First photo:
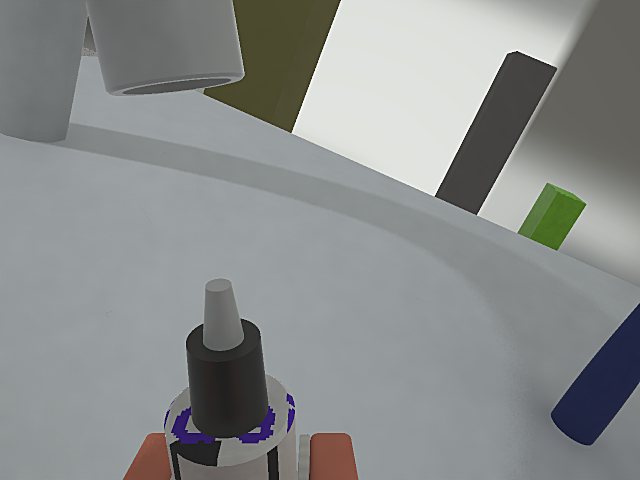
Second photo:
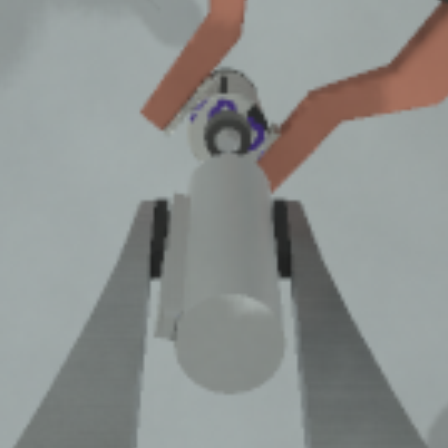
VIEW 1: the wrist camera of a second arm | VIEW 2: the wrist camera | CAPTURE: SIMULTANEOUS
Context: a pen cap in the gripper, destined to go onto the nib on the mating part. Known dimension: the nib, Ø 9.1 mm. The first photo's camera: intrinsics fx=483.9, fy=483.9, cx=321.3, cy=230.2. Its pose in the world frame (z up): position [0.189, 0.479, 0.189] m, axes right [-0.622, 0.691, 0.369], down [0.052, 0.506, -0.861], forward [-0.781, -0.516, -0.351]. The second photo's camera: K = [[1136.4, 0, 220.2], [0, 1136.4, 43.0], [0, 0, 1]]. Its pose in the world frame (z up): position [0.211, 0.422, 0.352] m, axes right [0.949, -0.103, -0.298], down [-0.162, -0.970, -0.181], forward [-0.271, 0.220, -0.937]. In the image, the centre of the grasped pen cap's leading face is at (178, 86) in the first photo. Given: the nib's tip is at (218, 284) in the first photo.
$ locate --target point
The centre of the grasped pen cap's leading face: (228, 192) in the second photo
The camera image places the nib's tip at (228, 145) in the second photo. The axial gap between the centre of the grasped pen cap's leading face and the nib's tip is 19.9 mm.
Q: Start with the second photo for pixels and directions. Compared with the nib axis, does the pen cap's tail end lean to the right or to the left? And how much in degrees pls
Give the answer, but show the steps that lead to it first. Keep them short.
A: Leading end at (228, 192)
30 mm back along its center line: (229, 279)
If it were straight, that would be at (230, 231)
The difference has a component of 0.8 px to the left
At about 7.63 px/mm, that's 0.8 / 7.63 = 0.1 mm
Its tail end leans asin(0.1 / 30) = 0° that way
=> 0°
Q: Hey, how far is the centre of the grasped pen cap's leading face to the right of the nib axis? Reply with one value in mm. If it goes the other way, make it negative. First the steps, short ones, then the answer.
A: Leading end at (228, 192), nib at (228, 145)
Gap along the axis ≈ 19.9 mm
Pushed straight on, it lands at (227, 172)
Its miss has a component of 0.7 px to the left
Scale that way ≈ 5.73 px/mm
Offset = 0.7 / 5.73 = 0.1 mm
=> -0.1
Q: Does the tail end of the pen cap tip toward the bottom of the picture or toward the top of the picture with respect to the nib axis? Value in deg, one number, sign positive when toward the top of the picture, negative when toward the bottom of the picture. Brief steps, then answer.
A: Leading end at (228, 192)
30 mm back along its center line: (229, 279)
If it were straight, that would be at (230, 231)
The difference has a component of 49.5 px toward the bottom of the picture
At about 7.56 px/mm, that's 49.5 / 7.56 = 6.5 mm
Its tail end leans asin(6.5 / 30) = 13° that way, so its leading end points toward the top of the picture
=> -13
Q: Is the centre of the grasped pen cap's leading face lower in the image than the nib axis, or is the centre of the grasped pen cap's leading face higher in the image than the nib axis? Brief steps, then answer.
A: Leading end at (228, 192), nib at (228, 145)
Gap along the axis ≈ 19.9 mm
Pushed straight on, it lands at (227, 172)
Its miss has a component of 27.2 px toward the bottom of the picture
Scale that way ≈ 5.7 px/mm
Offset = 27.2 / 5.7 = 4.8 mm
=> Lower
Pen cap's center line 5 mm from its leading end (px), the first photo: (167, 32)
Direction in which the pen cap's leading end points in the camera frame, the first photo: [0.14, 0.96, 0.23]
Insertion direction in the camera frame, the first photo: [0.00, 0.92, 0.40]
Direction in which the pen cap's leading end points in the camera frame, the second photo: [0.00, -0.26, 0.97]
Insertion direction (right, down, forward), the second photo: [0.00, -0.04, 1.00]
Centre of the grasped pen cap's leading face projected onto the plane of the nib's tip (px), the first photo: (199, 268)
